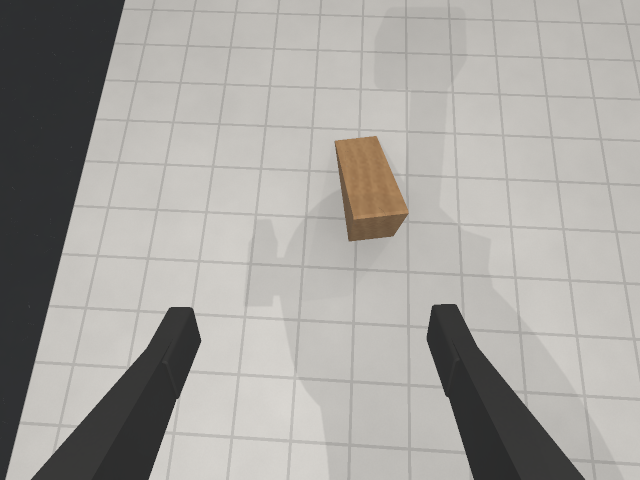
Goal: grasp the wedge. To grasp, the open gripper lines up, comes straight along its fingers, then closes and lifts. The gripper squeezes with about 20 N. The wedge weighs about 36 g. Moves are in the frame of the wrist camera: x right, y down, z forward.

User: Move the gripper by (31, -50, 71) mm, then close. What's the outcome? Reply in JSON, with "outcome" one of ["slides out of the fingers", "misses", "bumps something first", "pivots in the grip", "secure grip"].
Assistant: {"outcome": "secure grip"}

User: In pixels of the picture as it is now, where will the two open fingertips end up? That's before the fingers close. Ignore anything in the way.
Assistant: (296, 206) and (446, 204)

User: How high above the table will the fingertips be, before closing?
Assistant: 47 mm
